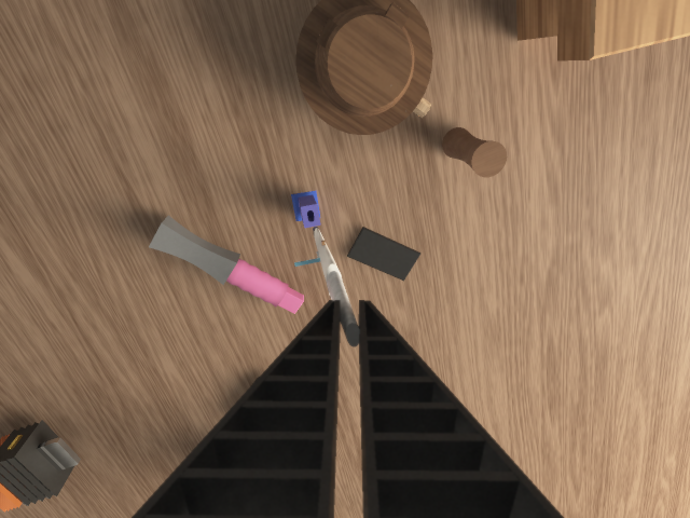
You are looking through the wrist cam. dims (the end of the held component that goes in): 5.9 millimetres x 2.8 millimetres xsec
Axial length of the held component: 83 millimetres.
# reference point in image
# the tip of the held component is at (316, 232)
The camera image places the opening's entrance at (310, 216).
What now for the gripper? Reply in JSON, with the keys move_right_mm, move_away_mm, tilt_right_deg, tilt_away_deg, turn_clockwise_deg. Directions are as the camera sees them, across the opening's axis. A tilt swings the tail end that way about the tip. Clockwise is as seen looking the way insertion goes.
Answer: {"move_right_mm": 0.2, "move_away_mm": 0.0, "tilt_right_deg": 0, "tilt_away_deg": 0, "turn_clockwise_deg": 0}
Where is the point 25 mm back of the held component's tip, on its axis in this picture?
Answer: (323, 253)
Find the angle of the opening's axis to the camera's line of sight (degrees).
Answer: 19°
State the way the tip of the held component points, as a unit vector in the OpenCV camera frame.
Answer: [-0.19, -0.41, 0.89]
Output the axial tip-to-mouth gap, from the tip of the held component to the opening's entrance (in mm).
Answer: 23 mm
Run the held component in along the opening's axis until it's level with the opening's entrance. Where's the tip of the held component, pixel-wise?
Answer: (310, 216)
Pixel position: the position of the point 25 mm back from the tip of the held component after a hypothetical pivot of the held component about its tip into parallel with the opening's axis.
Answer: (323, 253)
